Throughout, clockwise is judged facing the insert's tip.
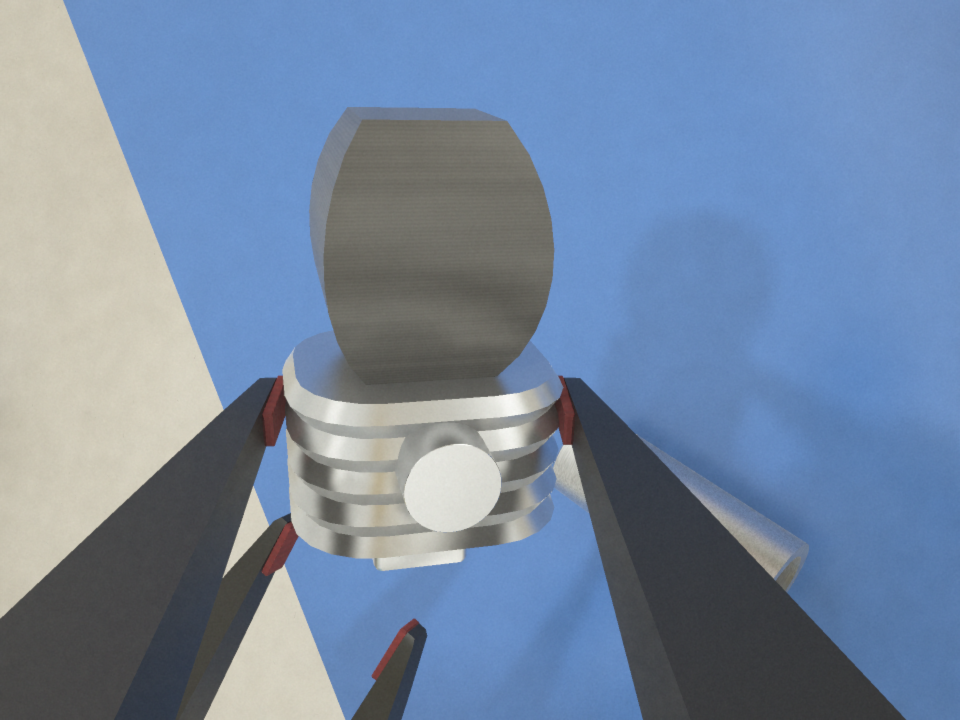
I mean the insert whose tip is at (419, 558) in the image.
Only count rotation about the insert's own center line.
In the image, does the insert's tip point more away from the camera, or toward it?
Away
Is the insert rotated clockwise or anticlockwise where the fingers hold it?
Clockwise
